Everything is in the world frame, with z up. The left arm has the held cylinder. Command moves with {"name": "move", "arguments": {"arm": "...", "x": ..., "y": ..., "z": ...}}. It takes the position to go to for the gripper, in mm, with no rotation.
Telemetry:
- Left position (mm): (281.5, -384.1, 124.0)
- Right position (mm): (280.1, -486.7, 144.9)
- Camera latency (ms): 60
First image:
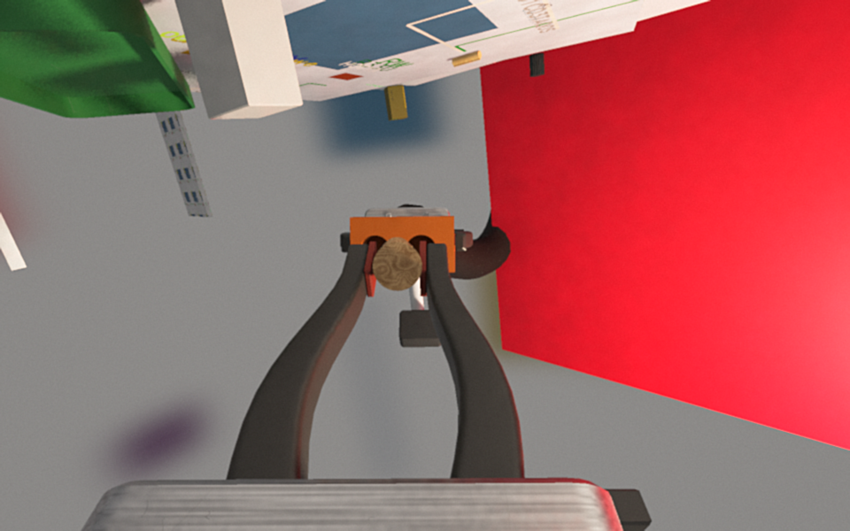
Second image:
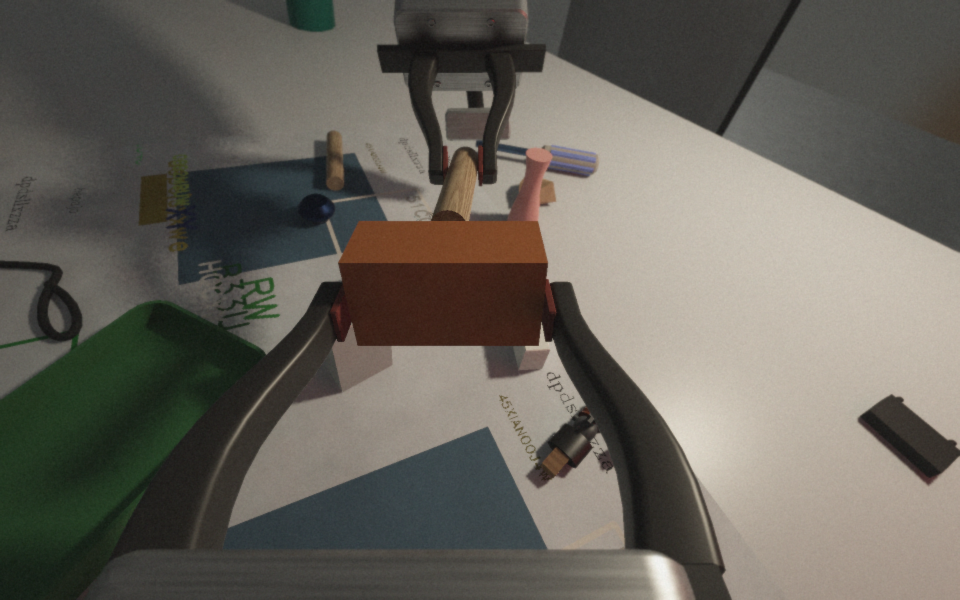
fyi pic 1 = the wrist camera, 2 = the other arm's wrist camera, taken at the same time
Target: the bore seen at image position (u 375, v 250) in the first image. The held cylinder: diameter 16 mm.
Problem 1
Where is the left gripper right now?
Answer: (281.5, -384.1, 124.0)
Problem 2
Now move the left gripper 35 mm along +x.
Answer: {"name": "move", "arguments": {"arm": "left", "x": 316.5, "y": -384.1, "z": 124.0}}
